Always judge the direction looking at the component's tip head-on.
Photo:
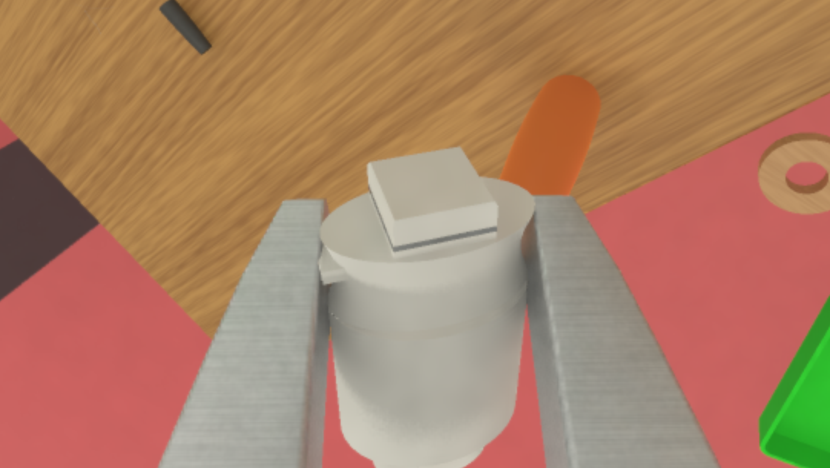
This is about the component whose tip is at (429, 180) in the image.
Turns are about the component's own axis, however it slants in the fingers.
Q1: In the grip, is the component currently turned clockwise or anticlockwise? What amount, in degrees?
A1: anticlockwise, 16°

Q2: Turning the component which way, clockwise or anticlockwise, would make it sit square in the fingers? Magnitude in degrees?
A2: clockwise, 16°
